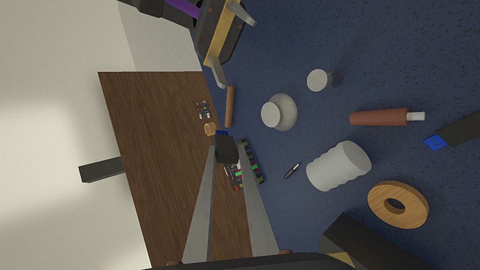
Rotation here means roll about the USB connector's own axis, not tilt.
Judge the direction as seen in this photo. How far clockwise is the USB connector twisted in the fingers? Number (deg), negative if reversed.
+14
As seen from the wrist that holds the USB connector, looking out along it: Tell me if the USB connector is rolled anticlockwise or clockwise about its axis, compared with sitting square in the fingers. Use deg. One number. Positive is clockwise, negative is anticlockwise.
+14
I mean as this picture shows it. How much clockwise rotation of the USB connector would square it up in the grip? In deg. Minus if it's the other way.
-14
